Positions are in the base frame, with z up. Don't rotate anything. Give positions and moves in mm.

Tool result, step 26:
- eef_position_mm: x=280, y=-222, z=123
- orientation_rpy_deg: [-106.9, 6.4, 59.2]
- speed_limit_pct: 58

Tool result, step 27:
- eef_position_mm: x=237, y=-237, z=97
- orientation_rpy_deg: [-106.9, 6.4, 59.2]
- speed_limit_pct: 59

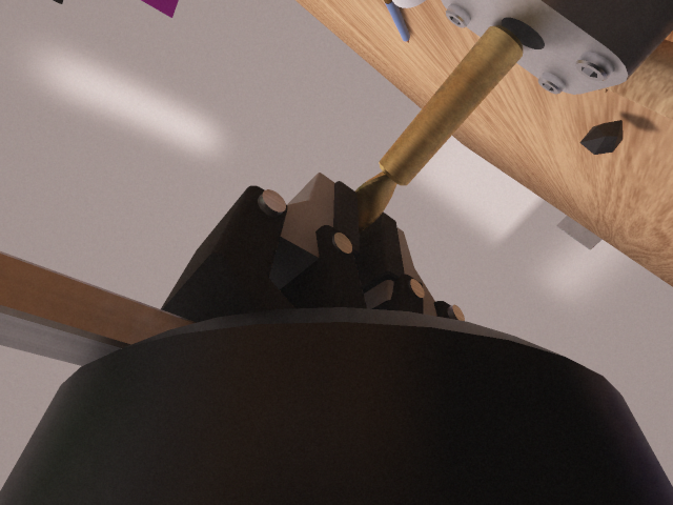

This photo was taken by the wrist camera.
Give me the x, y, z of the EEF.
x=237, y=-237, z=97
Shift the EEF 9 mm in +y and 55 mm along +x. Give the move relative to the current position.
x=55, y=9, z=0
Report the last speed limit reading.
59%
